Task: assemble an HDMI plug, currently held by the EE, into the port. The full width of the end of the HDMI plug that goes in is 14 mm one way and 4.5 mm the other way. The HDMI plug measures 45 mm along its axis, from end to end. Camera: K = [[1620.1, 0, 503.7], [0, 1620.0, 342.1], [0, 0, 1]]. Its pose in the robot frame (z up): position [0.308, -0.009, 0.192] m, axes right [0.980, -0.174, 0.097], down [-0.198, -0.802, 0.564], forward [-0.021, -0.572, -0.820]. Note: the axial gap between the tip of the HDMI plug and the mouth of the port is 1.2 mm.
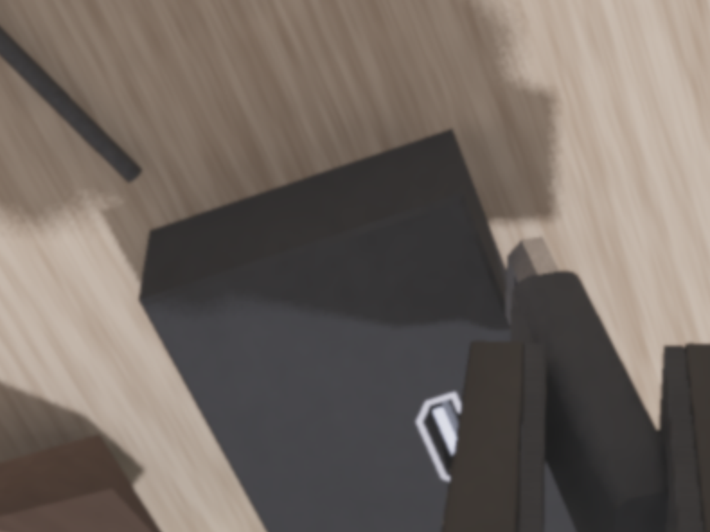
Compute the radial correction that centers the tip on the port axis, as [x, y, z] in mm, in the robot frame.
[-13.9, -24.1, 0.0]

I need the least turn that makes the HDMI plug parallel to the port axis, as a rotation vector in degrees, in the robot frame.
[-8, -9, 0]

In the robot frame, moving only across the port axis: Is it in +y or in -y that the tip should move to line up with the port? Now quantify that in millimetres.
-y, 24.1 mm

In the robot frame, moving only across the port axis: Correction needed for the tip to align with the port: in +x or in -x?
-x

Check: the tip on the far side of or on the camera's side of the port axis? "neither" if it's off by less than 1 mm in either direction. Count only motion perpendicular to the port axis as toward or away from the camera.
Camera's side

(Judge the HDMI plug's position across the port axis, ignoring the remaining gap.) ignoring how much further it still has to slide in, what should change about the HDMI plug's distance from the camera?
make it farther

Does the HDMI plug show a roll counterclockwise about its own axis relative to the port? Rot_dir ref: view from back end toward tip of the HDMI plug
No

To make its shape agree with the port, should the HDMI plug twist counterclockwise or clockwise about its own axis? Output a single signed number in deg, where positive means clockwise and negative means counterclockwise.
-18

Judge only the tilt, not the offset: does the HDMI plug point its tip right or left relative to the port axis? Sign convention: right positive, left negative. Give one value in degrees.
-9

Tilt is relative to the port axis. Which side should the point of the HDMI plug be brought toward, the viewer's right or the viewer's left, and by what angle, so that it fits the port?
The viewer's right, 9°

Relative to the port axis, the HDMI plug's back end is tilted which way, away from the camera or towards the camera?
Away

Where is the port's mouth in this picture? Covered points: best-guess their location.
x=451, y=443

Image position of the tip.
x=523, y=282

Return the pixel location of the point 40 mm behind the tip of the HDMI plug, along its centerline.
x=625, y=503

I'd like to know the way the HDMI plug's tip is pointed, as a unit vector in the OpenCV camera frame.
[-0.27, -0.63, 0.73]

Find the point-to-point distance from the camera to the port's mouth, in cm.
22.1 cm

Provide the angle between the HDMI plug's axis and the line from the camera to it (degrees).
42°

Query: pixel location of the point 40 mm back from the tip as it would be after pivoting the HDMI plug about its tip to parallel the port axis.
x=563, y=482

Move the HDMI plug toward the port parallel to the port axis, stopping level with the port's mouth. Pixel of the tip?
x=522, y=276
